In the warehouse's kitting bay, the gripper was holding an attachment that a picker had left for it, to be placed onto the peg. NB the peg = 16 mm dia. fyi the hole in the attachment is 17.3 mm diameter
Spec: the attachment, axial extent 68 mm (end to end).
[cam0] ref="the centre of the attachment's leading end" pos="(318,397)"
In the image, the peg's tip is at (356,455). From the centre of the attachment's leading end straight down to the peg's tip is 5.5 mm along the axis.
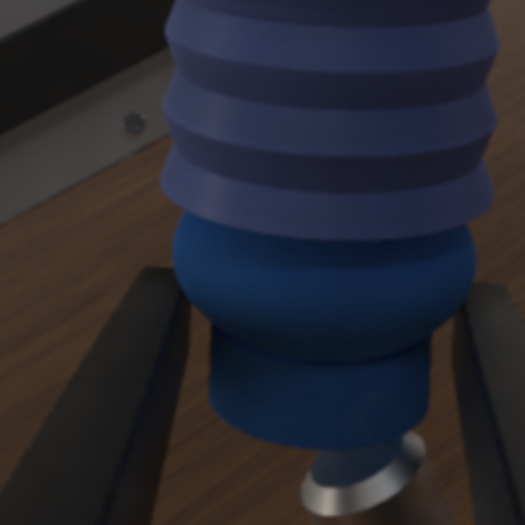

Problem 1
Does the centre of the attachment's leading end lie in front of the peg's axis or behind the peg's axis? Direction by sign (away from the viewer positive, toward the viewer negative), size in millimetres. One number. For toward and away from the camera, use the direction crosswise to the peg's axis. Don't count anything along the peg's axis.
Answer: 6.2
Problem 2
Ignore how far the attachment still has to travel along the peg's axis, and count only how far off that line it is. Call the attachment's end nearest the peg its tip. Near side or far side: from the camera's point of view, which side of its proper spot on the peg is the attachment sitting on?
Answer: Far side
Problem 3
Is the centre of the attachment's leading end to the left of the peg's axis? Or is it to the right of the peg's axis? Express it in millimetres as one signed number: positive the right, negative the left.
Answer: -1.6
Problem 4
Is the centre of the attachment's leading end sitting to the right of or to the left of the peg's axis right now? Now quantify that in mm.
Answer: 1.6 mm left
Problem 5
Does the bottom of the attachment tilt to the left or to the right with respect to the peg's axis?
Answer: Left
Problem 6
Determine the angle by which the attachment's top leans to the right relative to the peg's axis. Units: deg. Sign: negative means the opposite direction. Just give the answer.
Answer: 24
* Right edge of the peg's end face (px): (401,433)
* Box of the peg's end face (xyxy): [310, 424, 402, 488]
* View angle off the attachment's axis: 65 degrees
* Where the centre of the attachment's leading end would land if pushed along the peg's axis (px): (335,437)
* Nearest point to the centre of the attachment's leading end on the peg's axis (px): (339,413)
